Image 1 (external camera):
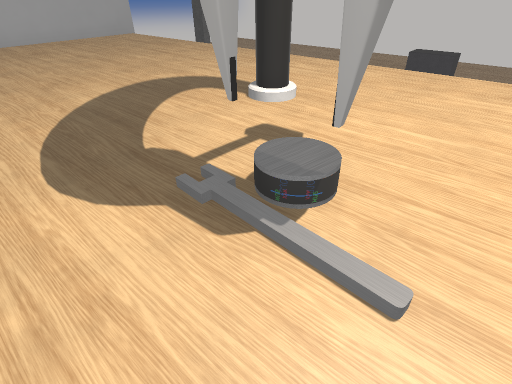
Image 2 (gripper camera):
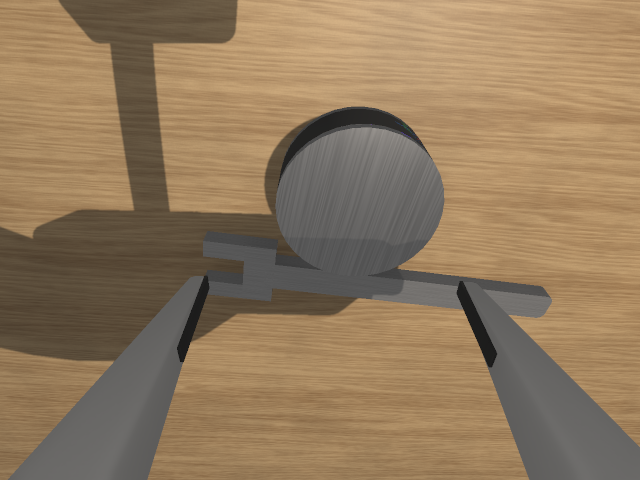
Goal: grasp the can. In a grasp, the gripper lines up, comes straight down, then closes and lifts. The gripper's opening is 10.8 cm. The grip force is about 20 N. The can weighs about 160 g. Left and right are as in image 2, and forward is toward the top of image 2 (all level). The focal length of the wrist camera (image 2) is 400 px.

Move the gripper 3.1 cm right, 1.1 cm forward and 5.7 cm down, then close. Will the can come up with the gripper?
No

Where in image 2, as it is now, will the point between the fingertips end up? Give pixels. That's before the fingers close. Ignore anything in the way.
(388, 200)

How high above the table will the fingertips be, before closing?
2.1 cm

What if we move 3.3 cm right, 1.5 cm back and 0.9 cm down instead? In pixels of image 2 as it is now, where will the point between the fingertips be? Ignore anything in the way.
(402, 295)

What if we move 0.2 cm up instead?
(334, 287)

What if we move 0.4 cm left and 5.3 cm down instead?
(323, 221)

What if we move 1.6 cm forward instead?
(334, 254)
